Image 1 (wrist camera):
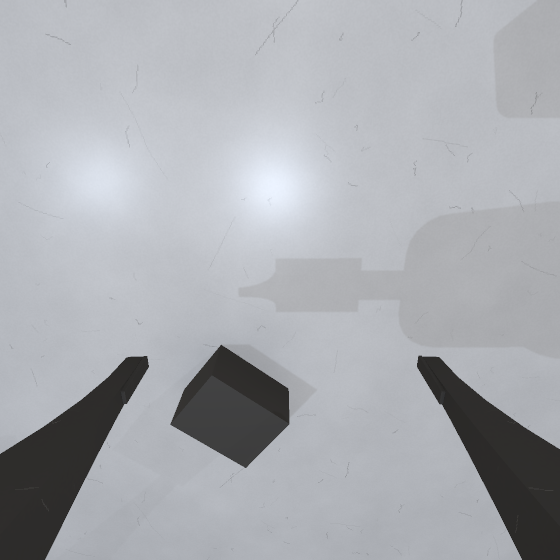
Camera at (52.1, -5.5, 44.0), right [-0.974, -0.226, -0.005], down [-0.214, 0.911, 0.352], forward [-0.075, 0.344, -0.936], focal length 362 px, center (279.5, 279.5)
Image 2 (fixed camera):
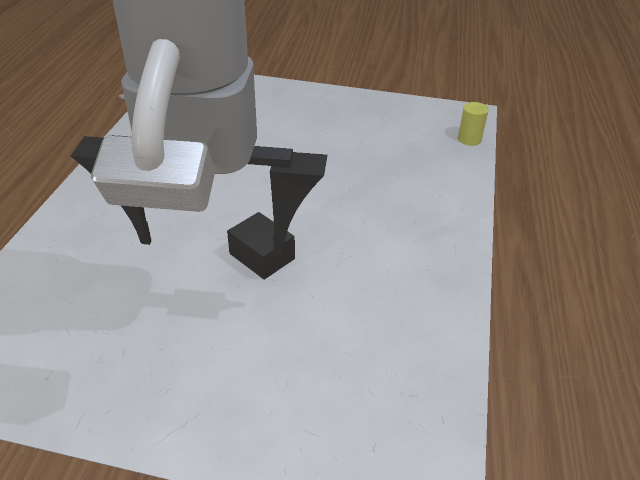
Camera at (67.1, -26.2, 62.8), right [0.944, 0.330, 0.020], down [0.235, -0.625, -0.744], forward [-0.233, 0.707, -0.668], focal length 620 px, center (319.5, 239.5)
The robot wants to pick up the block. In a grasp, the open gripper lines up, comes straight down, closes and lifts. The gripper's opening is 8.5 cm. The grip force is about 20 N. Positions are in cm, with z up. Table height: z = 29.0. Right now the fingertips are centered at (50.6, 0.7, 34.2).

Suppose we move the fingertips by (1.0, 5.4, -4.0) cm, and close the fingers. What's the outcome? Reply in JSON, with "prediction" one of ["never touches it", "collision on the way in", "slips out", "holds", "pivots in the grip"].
{"prediction": "holds"}

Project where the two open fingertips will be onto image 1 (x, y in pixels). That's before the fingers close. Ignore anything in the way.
(144, 405) and (325, 405)

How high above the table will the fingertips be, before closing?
1.2 cm

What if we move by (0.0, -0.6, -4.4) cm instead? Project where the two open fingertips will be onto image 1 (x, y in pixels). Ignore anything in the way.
(185, 290) and (385, 290)

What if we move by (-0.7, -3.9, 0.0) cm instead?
(187, 249) and (491, 248)

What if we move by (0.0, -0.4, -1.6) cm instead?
(164, 326) and (403, 326)
